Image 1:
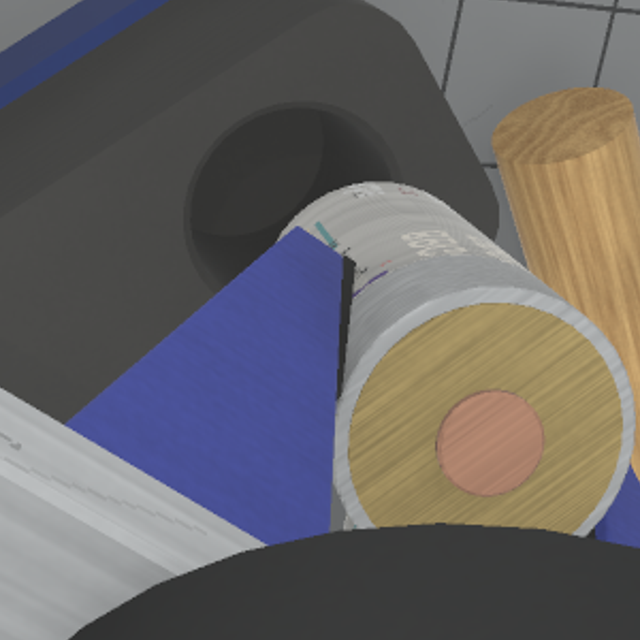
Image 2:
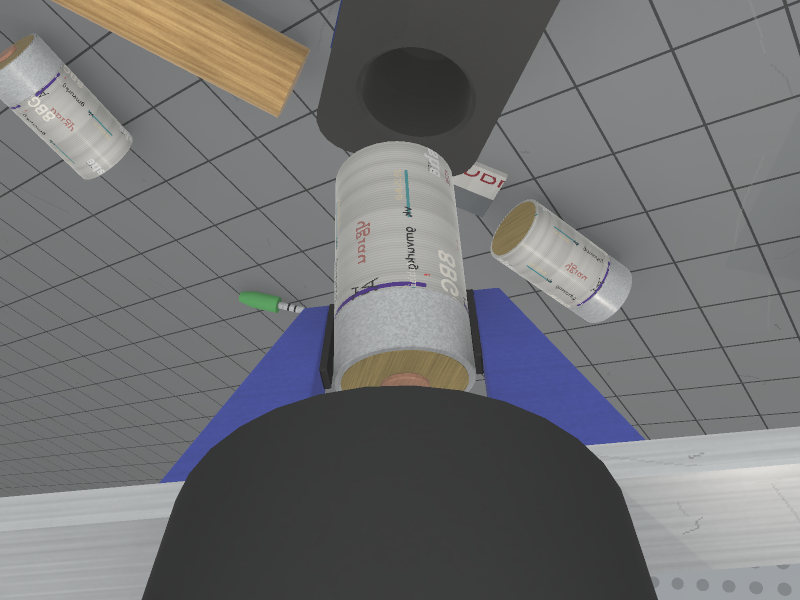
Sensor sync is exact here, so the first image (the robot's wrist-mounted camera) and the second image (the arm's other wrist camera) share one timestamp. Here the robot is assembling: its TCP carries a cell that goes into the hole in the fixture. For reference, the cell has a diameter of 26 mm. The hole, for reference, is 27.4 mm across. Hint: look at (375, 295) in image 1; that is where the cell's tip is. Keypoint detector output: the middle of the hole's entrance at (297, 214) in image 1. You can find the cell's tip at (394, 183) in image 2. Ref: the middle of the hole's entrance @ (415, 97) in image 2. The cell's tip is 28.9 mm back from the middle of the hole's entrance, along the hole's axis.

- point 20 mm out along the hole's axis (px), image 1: (345, 264)
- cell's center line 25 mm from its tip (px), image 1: (422, 356)
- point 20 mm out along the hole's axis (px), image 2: (403, 155)
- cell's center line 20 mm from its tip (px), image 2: (398, 254)
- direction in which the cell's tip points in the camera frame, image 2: [-0.04, -0.82, 0.57]
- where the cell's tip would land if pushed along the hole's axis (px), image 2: (411, 97)
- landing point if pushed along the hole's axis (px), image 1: (302, 218)
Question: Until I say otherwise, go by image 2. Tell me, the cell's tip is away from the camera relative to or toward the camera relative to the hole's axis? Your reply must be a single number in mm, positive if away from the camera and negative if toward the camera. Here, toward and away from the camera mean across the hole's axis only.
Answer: 0
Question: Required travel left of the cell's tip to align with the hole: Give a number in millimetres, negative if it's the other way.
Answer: -1
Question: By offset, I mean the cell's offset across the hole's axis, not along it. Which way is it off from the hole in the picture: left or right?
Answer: Left
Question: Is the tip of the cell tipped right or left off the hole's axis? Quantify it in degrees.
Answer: 11 deg left
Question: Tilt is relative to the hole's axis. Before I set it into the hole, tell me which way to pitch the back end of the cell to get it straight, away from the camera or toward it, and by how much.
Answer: Away from the camera by 2°
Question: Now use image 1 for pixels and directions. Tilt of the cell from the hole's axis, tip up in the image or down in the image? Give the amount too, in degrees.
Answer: 7 deg down
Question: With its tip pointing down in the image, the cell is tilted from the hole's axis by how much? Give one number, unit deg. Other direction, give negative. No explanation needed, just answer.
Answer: 7
